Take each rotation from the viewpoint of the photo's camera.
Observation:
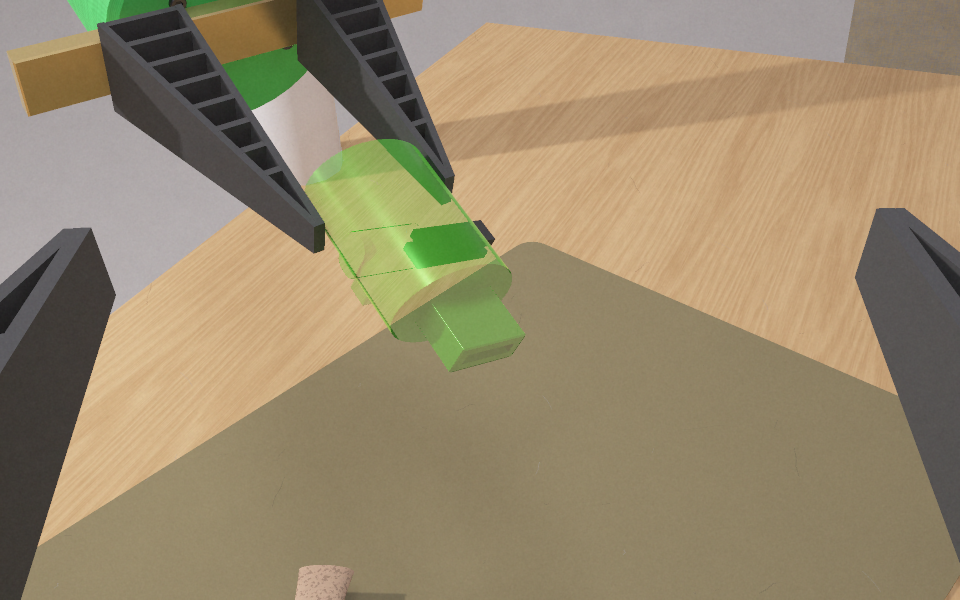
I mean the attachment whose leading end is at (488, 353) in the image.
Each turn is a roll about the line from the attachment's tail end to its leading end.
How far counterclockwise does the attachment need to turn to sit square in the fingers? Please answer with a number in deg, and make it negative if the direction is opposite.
18

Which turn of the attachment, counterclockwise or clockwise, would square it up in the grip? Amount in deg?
Counterclockwise, 18 degrees

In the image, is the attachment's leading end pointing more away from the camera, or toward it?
Toward
